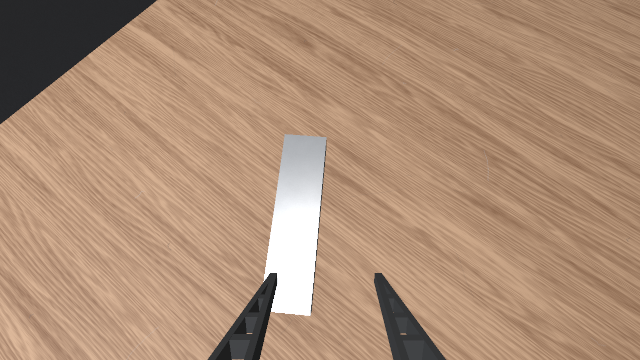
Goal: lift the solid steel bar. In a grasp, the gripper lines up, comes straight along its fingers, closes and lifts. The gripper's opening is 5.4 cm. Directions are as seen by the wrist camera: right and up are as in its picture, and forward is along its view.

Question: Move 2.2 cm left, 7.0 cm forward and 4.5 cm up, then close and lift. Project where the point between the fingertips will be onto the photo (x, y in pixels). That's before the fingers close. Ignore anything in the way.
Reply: (296, 191)

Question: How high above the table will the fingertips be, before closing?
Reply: 2.6 cm

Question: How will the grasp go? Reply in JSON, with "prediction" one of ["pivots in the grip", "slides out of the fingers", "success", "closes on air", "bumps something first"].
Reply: {"prediction": "closes on air"}
